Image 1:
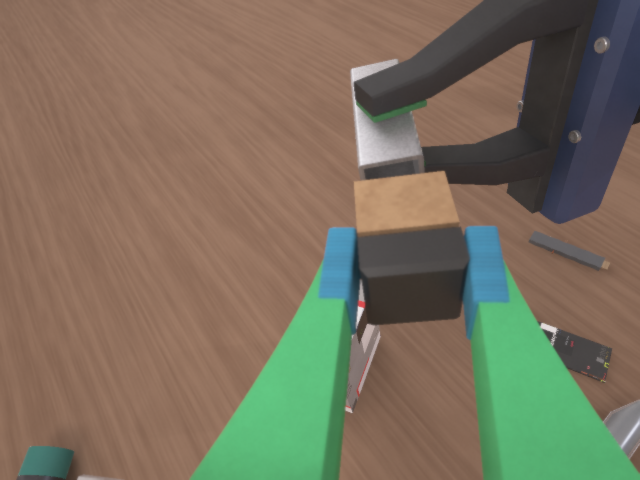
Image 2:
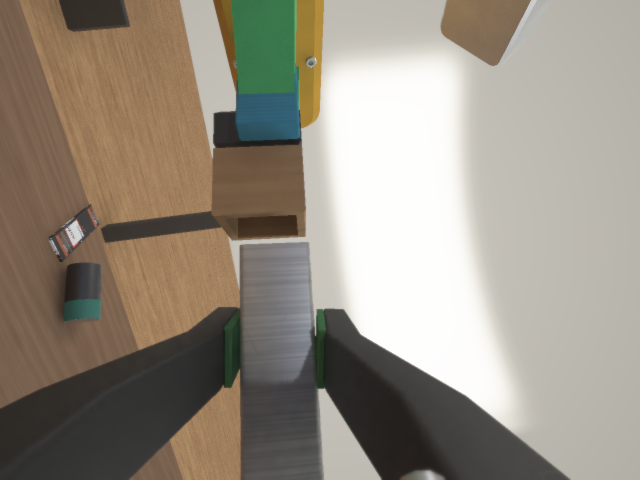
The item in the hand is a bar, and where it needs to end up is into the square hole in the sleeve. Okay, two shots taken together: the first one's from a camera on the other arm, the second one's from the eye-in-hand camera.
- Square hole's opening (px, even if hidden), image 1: [399, 207]
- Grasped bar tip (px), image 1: [393, 184]
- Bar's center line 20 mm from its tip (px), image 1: [387, 147]
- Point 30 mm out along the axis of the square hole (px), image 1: [389, 150]
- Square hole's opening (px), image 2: [264, 227]
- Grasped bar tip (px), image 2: [275, 251]
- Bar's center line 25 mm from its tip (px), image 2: [278, 334]
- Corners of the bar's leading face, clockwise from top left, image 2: [238, 244], [309, 241], [305, 257], [245, 260]
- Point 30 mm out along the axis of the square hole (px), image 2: [266, 325]
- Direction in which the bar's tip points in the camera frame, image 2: [-0.07, -0.96, 0.27]
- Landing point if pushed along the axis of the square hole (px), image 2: [274, 228]
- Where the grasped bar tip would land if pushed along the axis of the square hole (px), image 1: [396, 201]

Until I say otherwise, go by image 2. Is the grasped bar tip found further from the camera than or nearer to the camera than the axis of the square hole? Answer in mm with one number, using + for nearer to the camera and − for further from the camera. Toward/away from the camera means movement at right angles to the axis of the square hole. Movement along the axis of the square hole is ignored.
-0.6

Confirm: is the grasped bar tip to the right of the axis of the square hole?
Yes

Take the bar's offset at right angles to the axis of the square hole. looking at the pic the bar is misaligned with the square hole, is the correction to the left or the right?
to the left

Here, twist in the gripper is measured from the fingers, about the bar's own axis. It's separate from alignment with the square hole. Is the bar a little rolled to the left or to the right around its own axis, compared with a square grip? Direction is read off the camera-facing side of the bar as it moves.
Right

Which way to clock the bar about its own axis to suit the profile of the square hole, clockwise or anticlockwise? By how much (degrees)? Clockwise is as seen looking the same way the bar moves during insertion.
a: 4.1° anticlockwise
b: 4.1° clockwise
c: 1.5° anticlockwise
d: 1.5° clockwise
a

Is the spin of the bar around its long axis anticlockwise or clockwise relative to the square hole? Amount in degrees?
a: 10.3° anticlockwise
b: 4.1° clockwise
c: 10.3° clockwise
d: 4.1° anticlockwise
b

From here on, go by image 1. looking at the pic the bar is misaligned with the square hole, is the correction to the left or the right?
to the right

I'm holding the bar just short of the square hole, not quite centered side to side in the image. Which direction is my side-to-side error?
Leftward.
